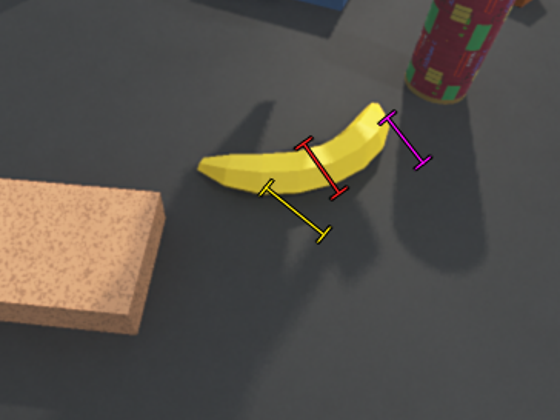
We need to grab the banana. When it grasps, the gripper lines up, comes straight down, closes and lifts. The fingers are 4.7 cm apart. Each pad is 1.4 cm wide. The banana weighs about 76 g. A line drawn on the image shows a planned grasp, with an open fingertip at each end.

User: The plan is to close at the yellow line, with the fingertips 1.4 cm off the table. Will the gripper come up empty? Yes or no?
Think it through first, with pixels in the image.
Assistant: Open fingertips: (266, 187) and (323, 234)
Way in: a finger hits the banana at (272, 172).
Answer: Yes
